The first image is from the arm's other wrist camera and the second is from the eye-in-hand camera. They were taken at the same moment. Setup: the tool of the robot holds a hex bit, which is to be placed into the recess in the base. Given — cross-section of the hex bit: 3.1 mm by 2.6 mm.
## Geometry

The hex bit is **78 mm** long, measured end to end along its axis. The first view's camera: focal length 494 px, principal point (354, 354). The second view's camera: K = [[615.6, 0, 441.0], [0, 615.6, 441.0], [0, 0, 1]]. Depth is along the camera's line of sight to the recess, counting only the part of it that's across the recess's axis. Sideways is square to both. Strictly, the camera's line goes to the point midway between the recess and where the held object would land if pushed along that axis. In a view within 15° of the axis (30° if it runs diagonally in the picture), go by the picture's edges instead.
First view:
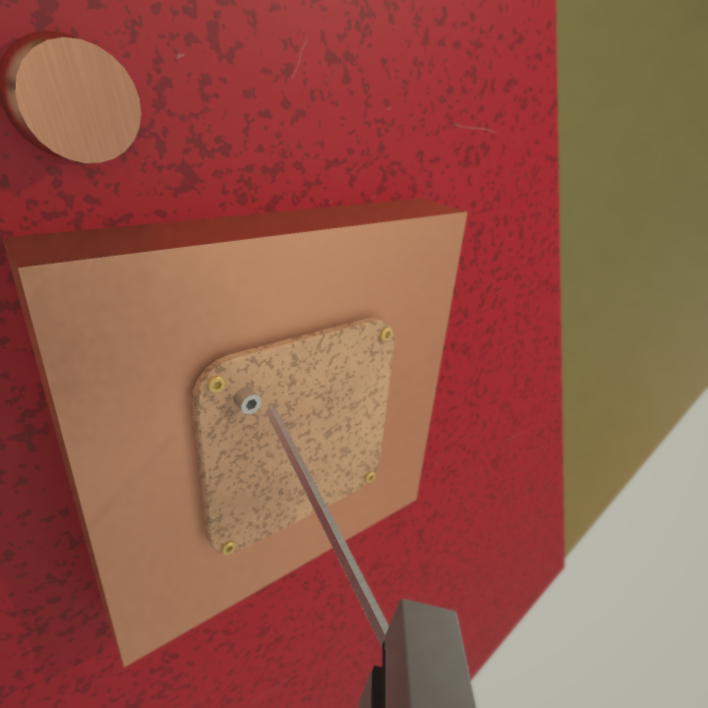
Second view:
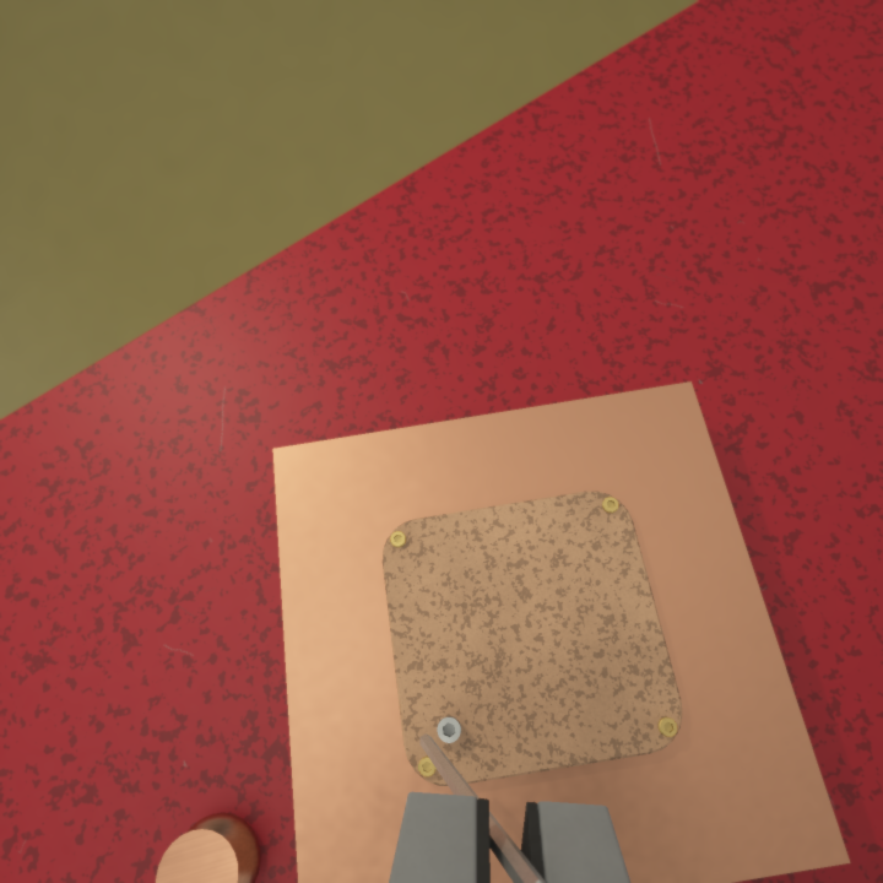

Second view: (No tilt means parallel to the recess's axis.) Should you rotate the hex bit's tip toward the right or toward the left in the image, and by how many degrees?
Toward the right, 14°
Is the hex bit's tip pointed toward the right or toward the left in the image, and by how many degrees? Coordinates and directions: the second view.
Toward the left, 14°
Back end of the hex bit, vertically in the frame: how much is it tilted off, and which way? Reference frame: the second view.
6°, down
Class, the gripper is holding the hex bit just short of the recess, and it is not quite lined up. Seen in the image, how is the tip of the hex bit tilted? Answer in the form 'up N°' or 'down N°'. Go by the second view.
up 6°
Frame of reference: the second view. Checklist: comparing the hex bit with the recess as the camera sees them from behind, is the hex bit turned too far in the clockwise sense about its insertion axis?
Yes
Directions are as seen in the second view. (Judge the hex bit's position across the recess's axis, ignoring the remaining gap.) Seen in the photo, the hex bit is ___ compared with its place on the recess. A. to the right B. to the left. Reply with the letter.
B
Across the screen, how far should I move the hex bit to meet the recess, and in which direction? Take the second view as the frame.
5 mm to the right
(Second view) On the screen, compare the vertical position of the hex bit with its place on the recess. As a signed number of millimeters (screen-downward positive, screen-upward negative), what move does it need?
-1 mm
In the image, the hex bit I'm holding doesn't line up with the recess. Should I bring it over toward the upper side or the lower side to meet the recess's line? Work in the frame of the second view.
upper
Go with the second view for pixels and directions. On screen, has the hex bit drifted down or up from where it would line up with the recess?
Down
